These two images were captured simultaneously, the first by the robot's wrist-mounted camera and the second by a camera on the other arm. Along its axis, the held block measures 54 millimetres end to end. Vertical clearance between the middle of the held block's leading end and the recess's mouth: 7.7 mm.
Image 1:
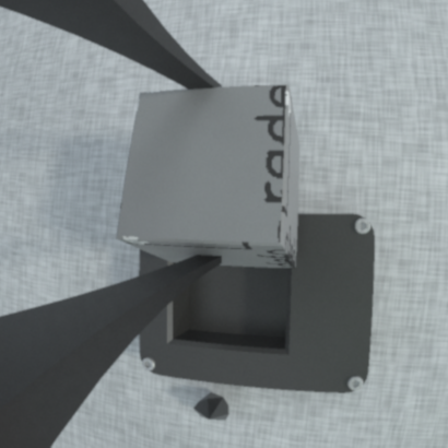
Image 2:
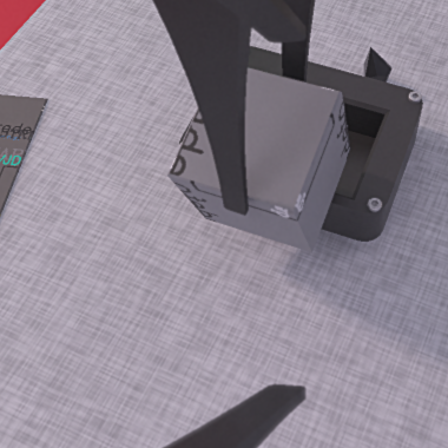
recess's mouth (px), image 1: [226, 288]
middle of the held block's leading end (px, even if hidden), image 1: [236, 204]
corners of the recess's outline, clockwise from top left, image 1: [172, 227], [287, 229], [284, 350], [171, 340]
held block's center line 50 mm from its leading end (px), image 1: [204, 163]
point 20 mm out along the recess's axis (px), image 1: [213, 294]
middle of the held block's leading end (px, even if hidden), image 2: [278, 184]
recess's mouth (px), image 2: [318, 137]
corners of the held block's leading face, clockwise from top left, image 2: [248, 122], [348, 150], [311, 251], [208, 218]
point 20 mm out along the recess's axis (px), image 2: [317, 111]
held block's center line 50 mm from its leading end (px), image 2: [256, 136]
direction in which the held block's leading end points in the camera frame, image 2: [0.11, 0.30, 0.95]
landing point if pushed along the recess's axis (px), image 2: [279, 193]
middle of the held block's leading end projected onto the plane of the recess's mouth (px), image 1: [240, 205]
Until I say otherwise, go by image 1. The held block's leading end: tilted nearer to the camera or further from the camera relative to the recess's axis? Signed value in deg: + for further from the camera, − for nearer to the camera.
4
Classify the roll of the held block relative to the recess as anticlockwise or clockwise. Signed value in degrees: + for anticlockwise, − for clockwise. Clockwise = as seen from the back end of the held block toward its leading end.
0
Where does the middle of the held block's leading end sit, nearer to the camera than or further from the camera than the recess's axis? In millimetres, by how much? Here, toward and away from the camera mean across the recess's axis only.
nearer, 12.3 mm
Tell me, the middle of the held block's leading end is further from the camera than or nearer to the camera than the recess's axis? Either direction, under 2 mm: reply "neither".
nearer
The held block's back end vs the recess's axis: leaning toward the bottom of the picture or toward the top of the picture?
up
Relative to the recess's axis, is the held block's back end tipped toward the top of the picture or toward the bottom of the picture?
up
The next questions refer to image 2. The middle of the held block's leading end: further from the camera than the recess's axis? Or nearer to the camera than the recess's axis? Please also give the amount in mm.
nearer, 32.2 mm
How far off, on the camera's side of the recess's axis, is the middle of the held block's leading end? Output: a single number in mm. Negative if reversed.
32.2
